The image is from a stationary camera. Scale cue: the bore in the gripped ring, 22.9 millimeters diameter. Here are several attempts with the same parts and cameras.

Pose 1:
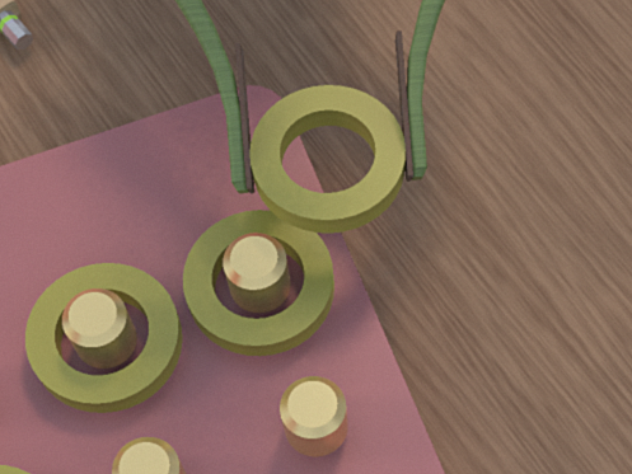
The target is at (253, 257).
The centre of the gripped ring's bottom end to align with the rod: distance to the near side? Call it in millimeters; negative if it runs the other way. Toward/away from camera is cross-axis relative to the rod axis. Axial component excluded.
+20.2
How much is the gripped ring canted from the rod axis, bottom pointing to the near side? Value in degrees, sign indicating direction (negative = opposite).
0
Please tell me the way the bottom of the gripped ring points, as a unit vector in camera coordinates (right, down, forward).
[0.01, 0.37, 0.93]

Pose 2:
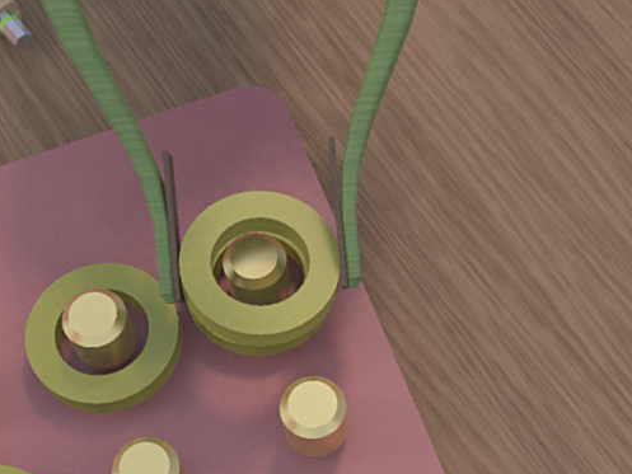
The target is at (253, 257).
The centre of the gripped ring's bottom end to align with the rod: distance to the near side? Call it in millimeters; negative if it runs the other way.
-5.7
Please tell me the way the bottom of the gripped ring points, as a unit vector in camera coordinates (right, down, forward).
[-0.08, 0.38, 0.92]

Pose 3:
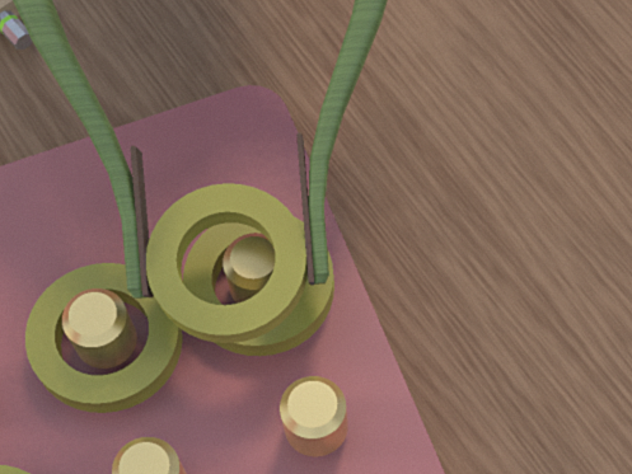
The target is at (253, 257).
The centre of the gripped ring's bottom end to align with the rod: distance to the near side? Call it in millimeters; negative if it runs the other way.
-2.5
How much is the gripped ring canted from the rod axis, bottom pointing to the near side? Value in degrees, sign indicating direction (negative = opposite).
-6
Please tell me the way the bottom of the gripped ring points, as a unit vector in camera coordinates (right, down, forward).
[0.02, 0.26, 0.96]

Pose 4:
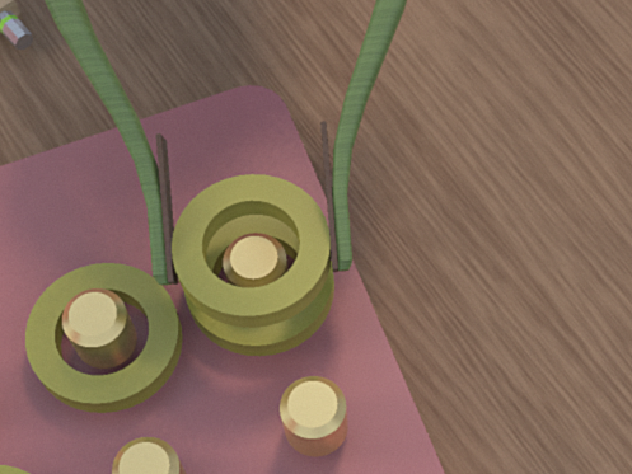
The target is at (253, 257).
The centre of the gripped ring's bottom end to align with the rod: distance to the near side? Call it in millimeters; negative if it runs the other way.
0.0
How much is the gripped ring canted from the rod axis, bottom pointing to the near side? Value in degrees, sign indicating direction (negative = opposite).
0
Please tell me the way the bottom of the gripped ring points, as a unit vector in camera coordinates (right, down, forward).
[0.01, 0.37, 0.93]

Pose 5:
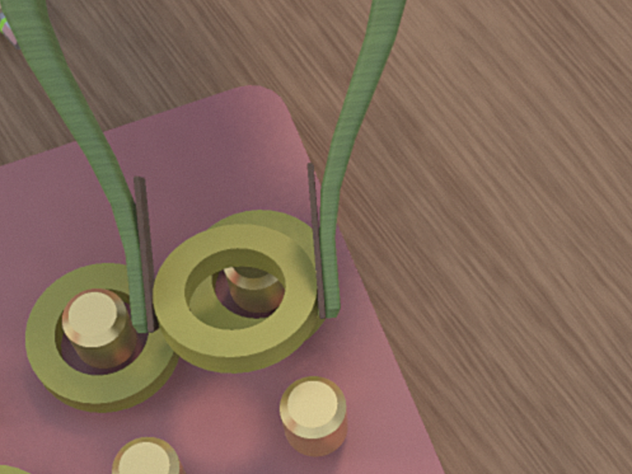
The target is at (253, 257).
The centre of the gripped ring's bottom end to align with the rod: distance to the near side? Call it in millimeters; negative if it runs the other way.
-14.4
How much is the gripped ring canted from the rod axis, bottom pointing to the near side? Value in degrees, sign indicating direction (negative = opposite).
+11
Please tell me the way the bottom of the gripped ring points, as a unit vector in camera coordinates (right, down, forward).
[0.03, 0.54, 0.84]

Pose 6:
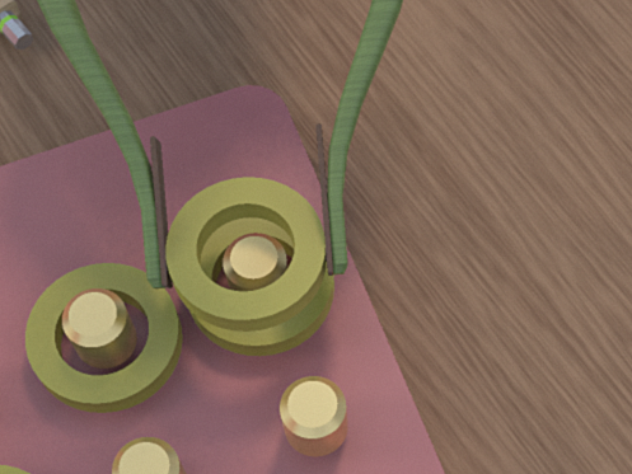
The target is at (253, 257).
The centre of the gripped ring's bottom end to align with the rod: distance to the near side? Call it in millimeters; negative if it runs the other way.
-1.3
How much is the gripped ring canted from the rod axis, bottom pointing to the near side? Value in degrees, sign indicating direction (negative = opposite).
0
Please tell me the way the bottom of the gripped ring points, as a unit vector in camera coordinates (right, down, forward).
[0.01, 0.37, 0.93]

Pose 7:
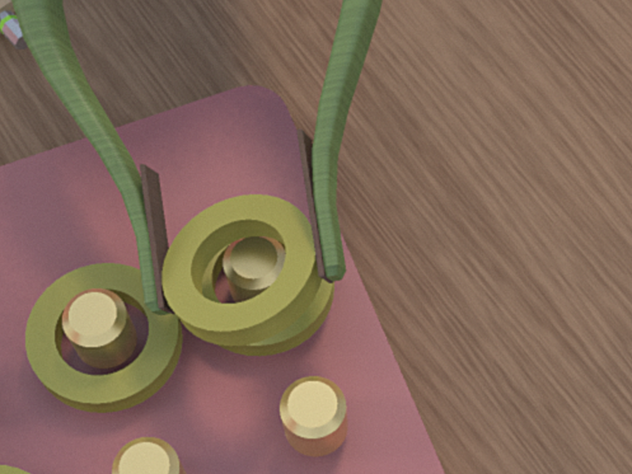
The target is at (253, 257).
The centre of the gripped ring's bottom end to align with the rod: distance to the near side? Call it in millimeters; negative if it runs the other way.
-7.4
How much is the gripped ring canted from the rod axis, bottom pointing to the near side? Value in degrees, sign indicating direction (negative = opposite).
+10
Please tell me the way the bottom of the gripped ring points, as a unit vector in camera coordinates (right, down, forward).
[0.25, 0.48, 0.84]

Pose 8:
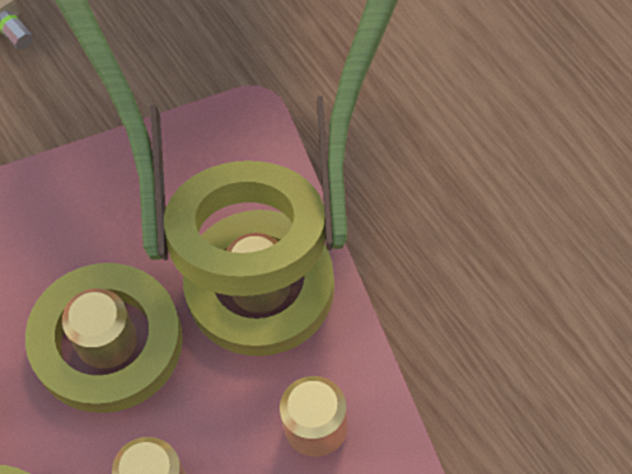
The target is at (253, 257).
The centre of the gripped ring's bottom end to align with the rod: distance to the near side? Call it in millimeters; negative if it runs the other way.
+2.6
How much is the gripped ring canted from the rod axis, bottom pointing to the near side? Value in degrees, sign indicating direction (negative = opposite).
+15
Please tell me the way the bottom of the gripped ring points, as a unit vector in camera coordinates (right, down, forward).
[-0.01, 0.61, 0.79]
